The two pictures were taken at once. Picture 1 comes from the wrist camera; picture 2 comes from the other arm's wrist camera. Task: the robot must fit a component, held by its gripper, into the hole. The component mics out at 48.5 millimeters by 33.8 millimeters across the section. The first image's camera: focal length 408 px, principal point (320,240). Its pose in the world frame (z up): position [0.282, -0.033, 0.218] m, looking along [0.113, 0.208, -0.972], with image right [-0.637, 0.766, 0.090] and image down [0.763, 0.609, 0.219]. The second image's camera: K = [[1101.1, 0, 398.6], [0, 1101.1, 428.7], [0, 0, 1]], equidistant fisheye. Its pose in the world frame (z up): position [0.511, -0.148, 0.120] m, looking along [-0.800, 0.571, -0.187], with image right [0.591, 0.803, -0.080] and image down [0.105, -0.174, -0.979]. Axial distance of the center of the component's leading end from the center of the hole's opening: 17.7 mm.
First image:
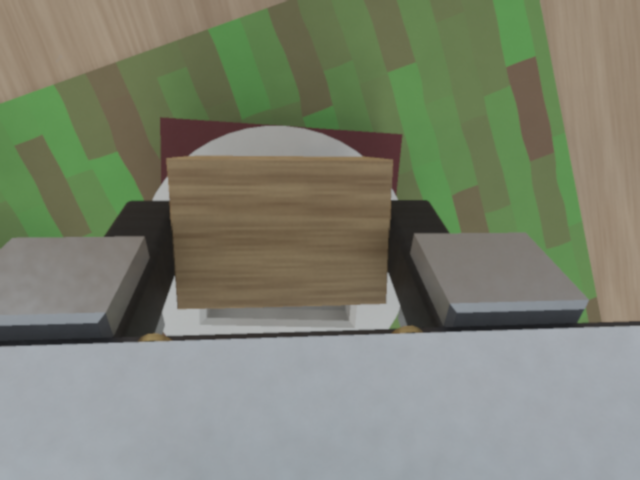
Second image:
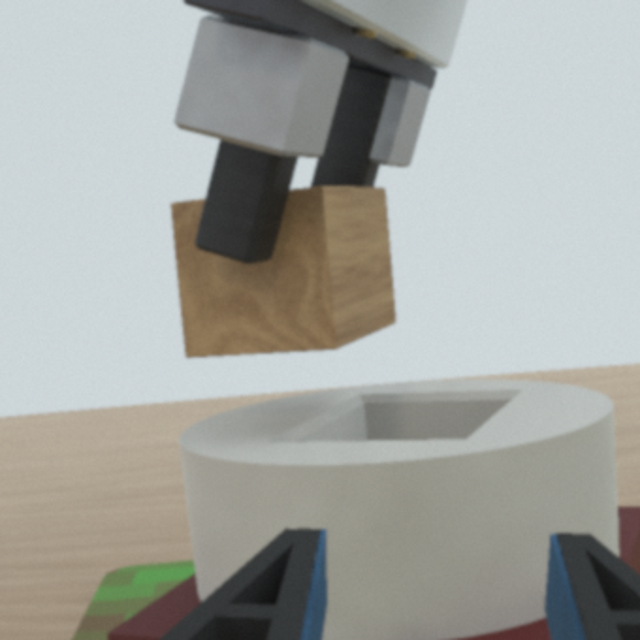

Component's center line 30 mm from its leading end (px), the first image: (283,233)
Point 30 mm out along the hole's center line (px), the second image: (394,278)
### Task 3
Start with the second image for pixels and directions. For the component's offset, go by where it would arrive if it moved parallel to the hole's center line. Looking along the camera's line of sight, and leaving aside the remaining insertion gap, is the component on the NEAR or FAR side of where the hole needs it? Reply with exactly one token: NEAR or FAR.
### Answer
FAR
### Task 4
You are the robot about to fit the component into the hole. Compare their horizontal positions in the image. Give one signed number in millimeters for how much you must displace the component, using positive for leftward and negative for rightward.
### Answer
-22.5 mm
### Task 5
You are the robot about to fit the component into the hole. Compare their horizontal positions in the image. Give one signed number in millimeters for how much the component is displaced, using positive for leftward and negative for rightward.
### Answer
+22.5 mm
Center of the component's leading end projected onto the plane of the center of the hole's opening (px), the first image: (283,205)
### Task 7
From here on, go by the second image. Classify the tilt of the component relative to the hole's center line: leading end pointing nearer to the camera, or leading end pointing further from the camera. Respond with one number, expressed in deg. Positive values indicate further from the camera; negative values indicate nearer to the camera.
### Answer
0
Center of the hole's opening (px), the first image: (281,271)
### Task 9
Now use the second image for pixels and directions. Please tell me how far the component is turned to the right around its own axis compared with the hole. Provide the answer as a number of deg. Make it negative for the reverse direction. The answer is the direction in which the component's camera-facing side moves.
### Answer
3
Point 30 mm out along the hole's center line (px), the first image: (280,302)
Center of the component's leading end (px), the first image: (283,213)
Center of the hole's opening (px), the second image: (405,413)
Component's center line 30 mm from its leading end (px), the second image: (286,207)
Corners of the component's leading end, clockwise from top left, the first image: (197,155), (364,156), (360,265), (204,268)
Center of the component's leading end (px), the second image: (298,339)
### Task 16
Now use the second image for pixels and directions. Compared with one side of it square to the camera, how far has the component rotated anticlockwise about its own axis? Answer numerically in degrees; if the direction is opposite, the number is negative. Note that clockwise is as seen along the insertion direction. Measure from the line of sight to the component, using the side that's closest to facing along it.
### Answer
-20
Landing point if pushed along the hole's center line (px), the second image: (305,416)
